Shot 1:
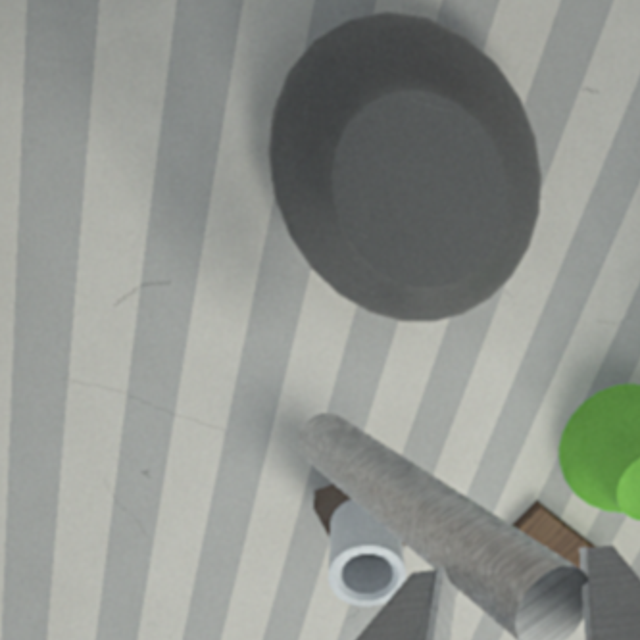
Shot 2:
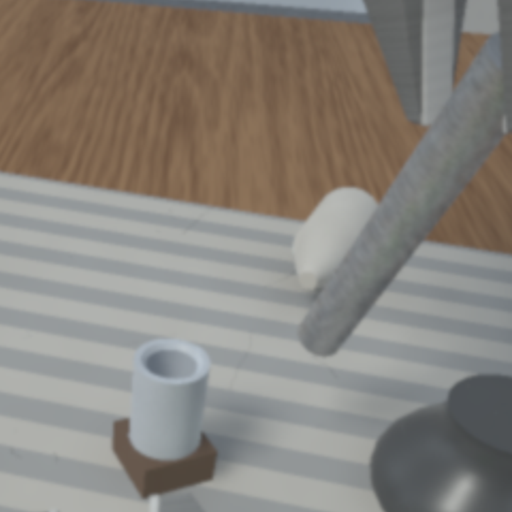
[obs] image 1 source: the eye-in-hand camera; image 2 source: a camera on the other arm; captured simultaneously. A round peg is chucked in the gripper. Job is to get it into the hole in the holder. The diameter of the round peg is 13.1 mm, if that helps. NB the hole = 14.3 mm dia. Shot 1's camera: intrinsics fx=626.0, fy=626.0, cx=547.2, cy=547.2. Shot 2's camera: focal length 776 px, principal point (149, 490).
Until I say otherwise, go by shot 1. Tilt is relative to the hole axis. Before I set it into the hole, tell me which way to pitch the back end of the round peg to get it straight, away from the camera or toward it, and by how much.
Away from the camera by 9°
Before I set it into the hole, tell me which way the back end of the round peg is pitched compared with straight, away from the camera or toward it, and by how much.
Toward the camera by 9°
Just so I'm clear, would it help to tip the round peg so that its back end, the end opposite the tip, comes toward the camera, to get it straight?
No
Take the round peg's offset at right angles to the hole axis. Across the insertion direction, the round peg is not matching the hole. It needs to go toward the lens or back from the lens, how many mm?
Back from the lens, 42 mm.
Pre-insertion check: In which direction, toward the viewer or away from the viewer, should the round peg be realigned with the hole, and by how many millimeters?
Away from the viewer, 42 mm
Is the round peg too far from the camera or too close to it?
Too close to the camera, by 42 mm.
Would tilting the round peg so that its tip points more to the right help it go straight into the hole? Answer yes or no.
yes
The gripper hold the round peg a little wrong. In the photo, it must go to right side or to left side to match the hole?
Right side
